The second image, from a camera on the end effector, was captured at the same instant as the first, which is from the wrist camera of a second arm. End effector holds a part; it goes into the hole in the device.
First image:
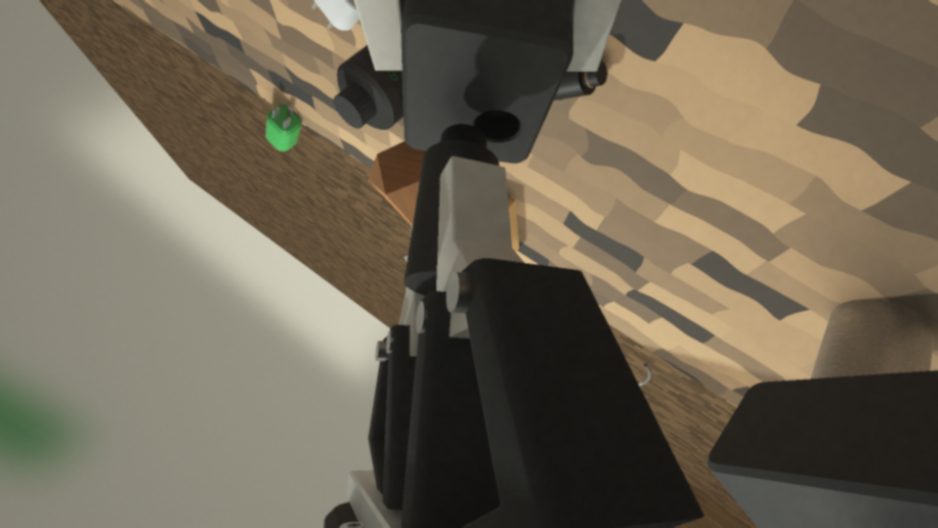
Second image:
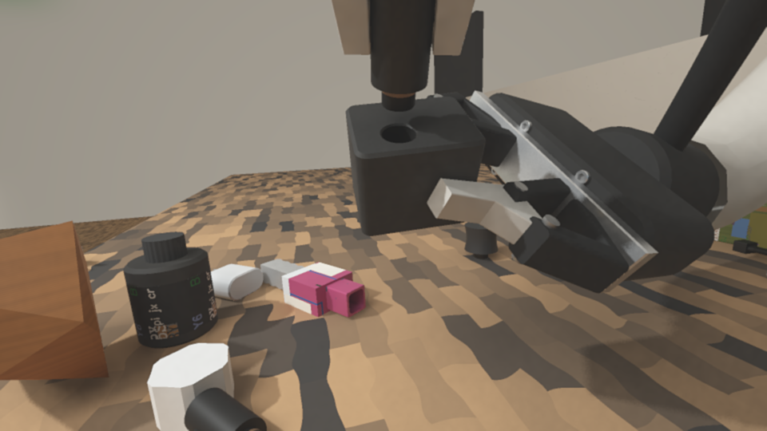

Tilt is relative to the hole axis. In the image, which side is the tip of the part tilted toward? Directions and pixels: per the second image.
Left
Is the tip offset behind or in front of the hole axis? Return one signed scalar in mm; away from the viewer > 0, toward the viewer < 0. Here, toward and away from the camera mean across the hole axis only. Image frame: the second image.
+7.1
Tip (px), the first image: (464, 138)
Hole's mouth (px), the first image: (497, 127)
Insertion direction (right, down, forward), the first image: [0.08, -0.93, 0.35]
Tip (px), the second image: (398, 104)
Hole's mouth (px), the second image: (399, 132)
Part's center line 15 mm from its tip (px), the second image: (400, 50)
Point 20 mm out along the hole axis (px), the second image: (400, 61)
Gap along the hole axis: 5.2 mm
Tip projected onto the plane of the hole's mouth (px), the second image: (398, 120)
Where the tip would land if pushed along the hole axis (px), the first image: (466, 118)
